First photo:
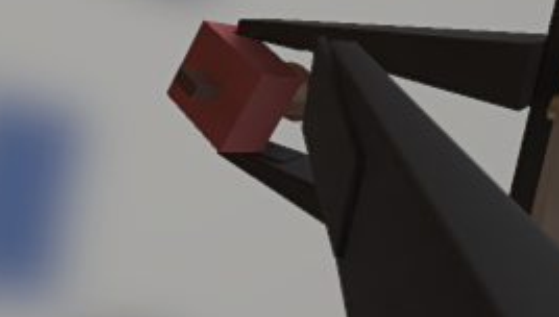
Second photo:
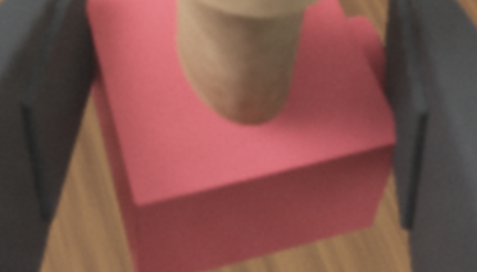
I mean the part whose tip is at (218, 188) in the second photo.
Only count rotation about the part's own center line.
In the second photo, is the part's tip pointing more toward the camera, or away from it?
away
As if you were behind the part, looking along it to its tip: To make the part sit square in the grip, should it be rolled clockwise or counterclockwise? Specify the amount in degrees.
20° clockwise
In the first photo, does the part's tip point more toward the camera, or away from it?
toward
